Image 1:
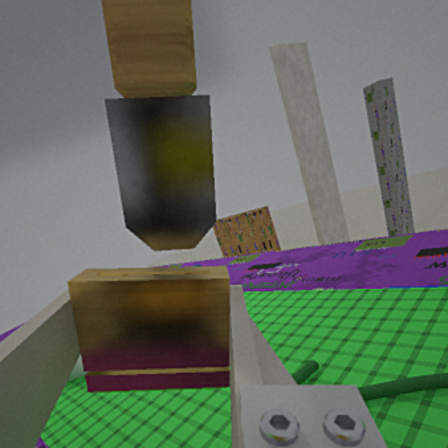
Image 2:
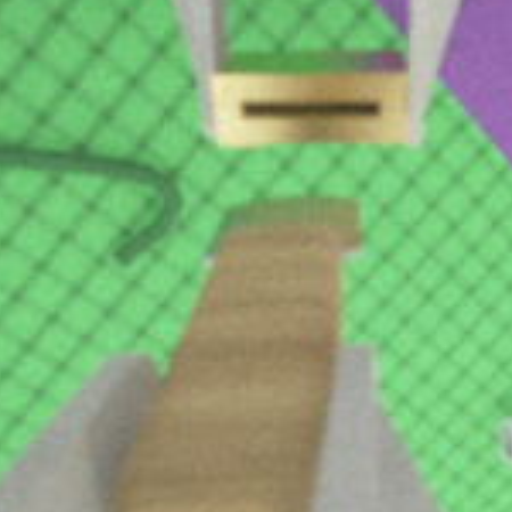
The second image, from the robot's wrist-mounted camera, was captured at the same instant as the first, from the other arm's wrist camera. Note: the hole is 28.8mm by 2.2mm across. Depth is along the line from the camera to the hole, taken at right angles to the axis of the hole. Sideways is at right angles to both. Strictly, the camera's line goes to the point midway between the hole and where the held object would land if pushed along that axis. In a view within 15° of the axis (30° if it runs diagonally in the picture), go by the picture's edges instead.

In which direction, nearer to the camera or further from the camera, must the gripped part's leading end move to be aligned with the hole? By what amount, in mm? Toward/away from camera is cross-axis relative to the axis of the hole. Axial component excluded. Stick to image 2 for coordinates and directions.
Nearer, 17.8 mm
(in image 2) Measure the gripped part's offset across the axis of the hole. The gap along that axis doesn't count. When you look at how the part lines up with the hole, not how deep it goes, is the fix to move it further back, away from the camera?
No
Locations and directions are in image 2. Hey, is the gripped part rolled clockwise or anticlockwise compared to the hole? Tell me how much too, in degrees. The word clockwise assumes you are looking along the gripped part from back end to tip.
Anticlockwise, 2°
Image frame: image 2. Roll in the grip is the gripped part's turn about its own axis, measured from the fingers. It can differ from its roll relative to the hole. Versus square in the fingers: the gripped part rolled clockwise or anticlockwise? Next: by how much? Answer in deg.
0°
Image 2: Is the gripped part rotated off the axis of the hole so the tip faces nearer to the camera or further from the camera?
Further
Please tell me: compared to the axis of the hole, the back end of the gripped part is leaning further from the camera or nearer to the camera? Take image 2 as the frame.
Nearer
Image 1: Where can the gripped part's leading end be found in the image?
(174, 249)
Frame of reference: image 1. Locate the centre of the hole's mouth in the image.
(153, 273)
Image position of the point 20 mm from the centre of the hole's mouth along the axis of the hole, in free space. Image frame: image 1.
(146, 194)
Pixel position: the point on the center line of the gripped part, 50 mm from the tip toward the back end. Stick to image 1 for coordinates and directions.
(153, 57)
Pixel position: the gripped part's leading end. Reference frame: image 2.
(295, 196)
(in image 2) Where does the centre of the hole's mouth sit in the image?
(310, 109)
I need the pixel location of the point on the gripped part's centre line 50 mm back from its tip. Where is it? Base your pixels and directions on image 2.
(279, 274)
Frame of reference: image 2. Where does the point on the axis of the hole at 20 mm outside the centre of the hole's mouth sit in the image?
(302, 132)
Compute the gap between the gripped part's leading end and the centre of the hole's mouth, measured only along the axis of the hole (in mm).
3.2 mm
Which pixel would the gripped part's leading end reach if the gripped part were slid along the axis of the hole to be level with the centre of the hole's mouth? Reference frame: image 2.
(296, 192)
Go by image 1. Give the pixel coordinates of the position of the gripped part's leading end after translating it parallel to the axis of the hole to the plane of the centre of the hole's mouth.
(175, 259)
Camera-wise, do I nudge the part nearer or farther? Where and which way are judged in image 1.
nearer
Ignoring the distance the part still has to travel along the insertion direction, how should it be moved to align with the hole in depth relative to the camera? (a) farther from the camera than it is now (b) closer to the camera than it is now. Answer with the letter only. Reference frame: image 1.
b
